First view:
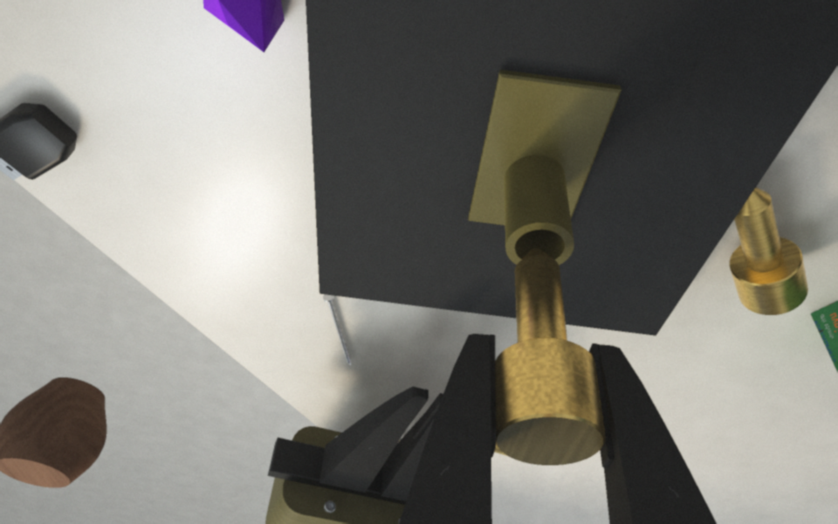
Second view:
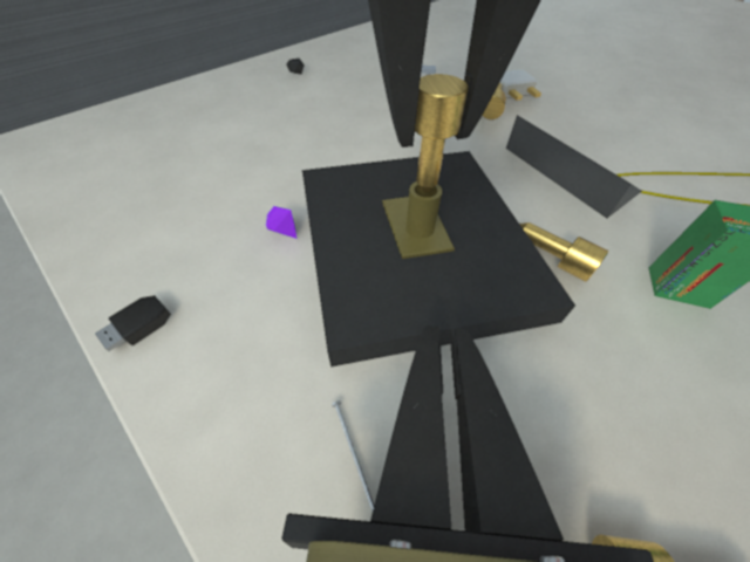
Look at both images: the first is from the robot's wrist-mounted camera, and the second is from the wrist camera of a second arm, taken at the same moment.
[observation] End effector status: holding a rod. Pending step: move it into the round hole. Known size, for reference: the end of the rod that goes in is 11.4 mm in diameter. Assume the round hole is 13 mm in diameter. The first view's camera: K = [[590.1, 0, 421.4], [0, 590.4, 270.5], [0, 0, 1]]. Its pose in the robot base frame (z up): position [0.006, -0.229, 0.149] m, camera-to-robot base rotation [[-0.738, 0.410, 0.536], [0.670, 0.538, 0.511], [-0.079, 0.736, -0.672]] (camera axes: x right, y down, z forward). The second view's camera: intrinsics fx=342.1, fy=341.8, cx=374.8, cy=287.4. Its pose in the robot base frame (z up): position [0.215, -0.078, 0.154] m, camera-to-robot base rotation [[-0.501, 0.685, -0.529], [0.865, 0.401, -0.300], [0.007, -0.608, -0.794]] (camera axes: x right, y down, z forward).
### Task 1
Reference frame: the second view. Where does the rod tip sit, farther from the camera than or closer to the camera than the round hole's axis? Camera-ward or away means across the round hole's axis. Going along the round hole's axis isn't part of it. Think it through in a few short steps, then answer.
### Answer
The second view: leading end at [425, 191], round hole at [425, 190]
The first view: leading end at [535, 251], round hole at [539, 247]
Let g be the gap along the axis, d the offset away from the second view's camera, and s the offset to the right in the second view
s ≈ 0.0 mm
In the second view it looks -0.9 mm out along the axis: 0.81 g + 0.59 d = -0.9
In the first view it looks 1.0 mm out along the axis: 0.71 g - 0.54 d + 0.45 s = 1.0
Solving: g = 0.1 mm, d = -1.7 mm
Answer: closer
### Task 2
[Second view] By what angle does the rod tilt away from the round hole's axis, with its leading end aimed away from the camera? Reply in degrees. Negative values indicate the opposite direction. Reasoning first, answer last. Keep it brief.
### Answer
Leading end at [425, 191]
50 mm back along its center line: [439, 95]
If it were straight, that would be at [439, 95]
The difference has a component of 0.0 px farther from the camera
At about 1.04 px/mm, that's 0.0 / 1.04 = 0.0 mm
Its tail end leans asin(0.0 / 50) = 0° that way
Answer: 0
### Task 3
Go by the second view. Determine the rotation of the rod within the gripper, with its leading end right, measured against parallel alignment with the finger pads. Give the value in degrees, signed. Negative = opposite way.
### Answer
0
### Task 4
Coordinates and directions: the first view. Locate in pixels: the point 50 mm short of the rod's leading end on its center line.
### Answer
[547, 422]
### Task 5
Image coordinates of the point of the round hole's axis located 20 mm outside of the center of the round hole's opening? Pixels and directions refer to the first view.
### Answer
[544, 306]
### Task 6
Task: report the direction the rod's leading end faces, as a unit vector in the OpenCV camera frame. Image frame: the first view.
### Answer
[0.08, -0.74, 0.67]
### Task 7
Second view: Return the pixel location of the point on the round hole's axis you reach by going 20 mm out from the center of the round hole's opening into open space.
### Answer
[430, 156]
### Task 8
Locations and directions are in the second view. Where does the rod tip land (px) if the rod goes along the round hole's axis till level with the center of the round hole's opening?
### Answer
[425, 191]
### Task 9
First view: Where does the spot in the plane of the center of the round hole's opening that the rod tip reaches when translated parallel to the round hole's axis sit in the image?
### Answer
[535, 251]
